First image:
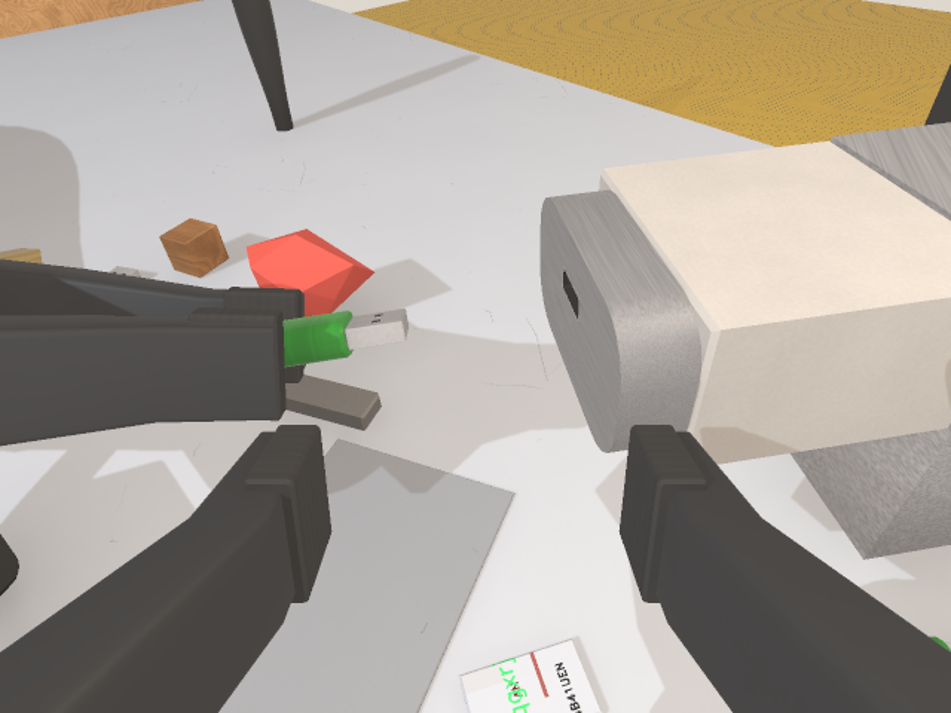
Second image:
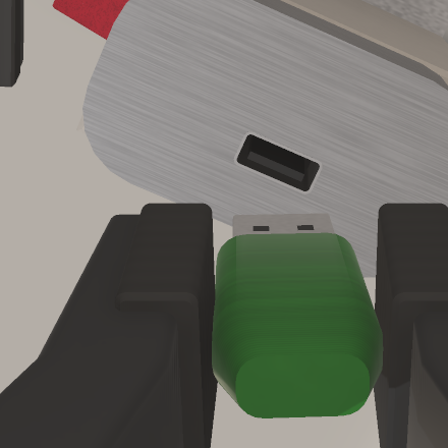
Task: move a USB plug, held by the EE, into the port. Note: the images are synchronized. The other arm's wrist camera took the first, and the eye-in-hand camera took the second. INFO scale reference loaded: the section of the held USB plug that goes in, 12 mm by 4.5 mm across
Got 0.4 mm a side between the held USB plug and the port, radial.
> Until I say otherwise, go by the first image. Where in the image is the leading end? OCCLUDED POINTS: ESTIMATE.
(405,324)

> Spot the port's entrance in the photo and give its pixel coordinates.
(570,293)

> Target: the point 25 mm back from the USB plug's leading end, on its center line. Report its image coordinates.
(290,342)

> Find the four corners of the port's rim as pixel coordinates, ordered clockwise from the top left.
(563,267), (579,300), (578,320), (562,286)

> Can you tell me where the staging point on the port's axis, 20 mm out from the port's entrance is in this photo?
(479,305)

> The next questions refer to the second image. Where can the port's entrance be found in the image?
(278,163)

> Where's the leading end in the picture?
(281,230)

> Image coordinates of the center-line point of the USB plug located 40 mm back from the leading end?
(302,382)

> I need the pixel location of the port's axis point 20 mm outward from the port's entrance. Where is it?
(276,204)

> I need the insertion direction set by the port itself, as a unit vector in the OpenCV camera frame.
[0.00, -0.22, 0.98]

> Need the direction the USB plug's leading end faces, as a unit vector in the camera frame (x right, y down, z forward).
[-0.06, -0.19, 0.98]

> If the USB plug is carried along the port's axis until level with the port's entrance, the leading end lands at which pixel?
(283,151)

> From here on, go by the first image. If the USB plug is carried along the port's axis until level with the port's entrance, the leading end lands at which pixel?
(570,301)

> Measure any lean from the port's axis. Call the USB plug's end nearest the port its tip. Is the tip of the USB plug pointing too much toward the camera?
Yes

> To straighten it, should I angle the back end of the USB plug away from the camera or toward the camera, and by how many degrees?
Toward the camera, 3.6 degrees

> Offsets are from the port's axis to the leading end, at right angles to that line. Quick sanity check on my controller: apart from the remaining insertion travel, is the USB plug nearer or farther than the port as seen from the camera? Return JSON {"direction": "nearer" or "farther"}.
{"direction": "farther"}

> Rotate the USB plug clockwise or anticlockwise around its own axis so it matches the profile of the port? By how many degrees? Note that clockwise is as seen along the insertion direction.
Clockwise, 24.3°

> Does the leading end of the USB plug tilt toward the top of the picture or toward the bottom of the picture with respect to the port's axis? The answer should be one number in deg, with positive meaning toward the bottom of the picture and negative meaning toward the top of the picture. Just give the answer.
-1.1
